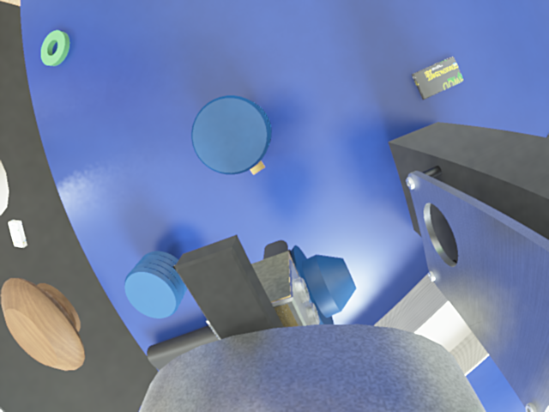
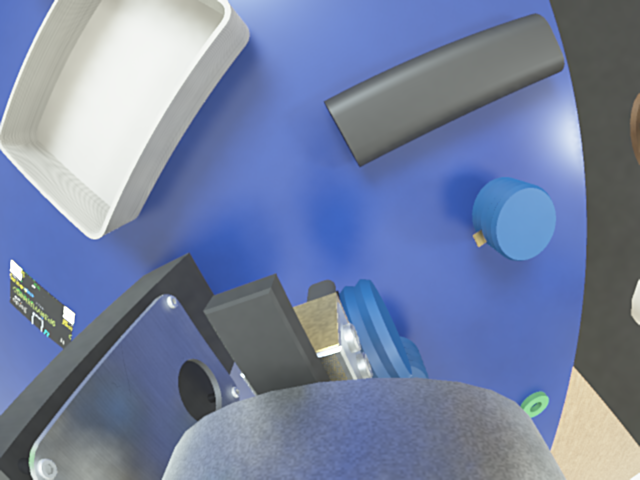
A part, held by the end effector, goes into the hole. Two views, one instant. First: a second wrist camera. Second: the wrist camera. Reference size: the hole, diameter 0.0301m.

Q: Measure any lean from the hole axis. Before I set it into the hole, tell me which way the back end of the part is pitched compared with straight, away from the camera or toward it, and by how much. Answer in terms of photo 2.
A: Toward the camera by 2.1°
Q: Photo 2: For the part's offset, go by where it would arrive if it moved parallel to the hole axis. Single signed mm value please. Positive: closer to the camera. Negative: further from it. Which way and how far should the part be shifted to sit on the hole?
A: 0.7
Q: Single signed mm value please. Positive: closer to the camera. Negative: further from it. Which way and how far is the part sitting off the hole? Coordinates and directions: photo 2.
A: -0.7
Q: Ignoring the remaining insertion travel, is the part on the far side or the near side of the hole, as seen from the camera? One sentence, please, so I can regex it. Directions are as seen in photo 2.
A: It is on the far side.
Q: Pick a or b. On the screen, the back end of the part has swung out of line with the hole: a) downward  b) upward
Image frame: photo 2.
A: b
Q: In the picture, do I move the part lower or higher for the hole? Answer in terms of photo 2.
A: Move it higher in the picture.
